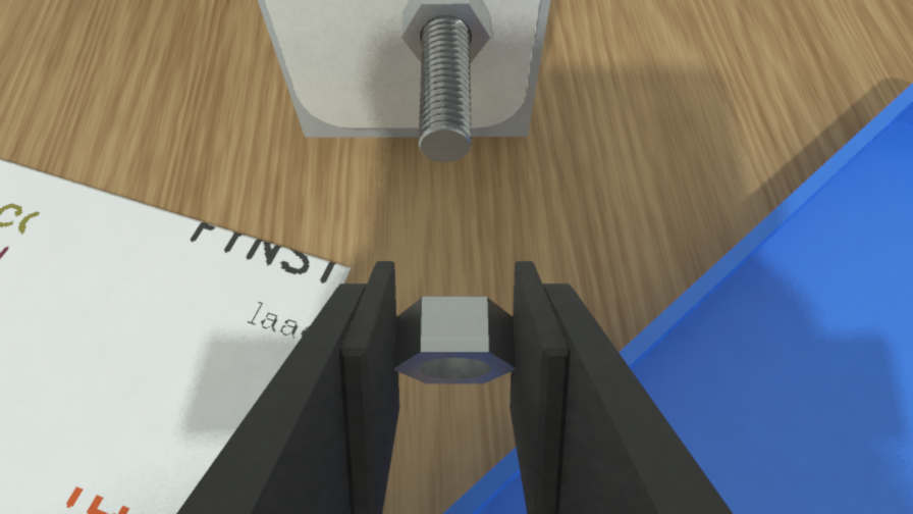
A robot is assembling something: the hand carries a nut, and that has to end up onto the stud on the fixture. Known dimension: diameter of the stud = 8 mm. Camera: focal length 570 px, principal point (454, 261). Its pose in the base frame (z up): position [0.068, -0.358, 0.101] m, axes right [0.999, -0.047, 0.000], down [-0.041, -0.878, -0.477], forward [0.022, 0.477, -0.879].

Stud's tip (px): (445, 146)
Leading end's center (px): (454, 315)
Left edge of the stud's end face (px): (418, 146)
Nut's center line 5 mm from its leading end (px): (454, 354)
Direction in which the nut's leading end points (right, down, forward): [0.00, -0.89, 0.46]
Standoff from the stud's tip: 26.6 mm
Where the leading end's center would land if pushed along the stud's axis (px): (454, 147)
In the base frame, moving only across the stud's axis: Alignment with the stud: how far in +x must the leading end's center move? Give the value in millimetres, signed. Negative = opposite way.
-1.4
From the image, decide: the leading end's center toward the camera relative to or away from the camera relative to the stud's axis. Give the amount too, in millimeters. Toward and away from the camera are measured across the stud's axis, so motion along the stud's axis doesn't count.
Away, 0.2 mm
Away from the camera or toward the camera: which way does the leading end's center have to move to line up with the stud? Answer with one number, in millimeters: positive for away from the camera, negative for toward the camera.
-0.2
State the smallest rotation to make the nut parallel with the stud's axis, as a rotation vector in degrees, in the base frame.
[-1, 0, 0]
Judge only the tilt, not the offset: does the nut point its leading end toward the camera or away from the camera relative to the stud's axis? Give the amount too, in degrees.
Toward, 0.9°
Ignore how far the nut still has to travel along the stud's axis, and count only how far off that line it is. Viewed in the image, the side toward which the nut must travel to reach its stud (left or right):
Left
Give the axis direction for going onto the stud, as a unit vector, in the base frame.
[0.04, 1.00, 0.00]
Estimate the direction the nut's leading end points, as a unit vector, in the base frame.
[0.05, 1.00, 0.02]
